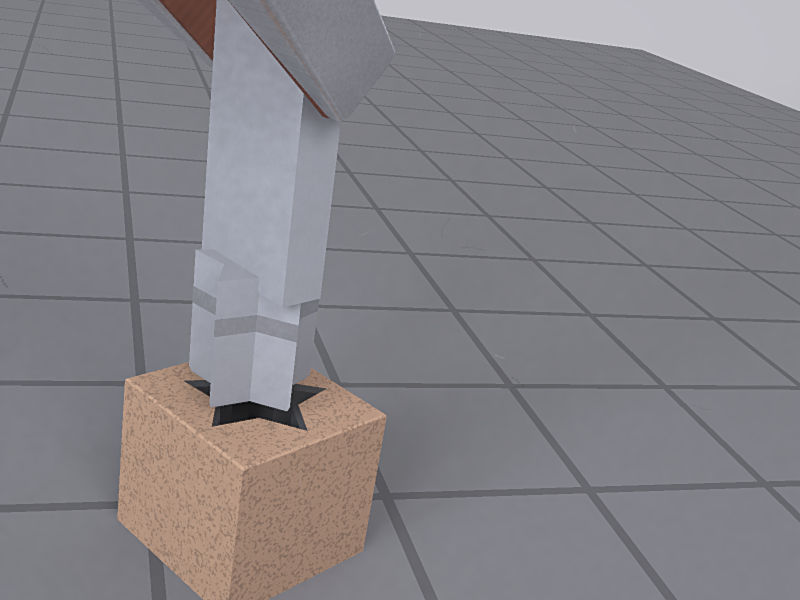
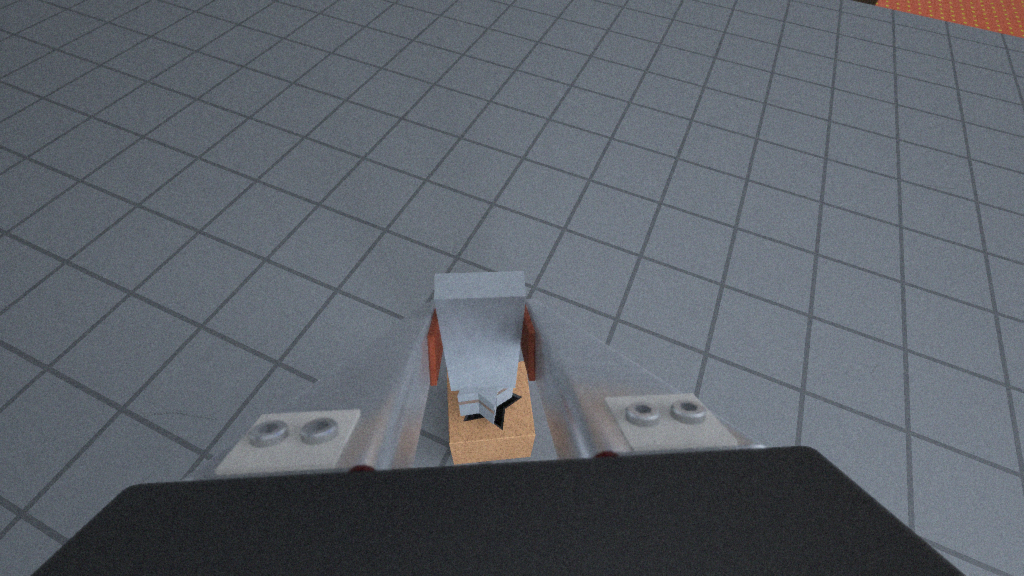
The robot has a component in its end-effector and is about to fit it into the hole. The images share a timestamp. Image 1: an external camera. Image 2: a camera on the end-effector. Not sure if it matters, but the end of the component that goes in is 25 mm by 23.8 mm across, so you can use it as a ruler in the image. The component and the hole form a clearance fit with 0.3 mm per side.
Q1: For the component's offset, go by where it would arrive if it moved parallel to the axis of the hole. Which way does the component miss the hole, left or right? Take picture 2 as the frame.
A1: left
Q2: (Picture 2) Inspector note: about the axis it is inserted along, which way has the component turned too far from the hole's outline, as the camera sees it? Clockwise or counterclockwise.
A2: clockwise
